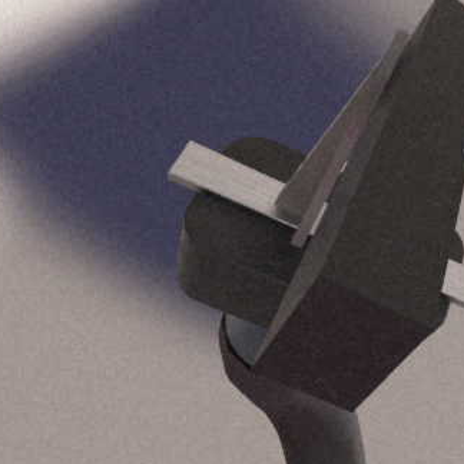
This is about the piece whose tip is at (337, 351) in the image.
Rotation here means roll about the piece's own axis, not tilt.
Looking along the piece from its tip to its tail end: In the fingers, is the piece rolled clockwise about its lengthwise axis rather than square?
Yes
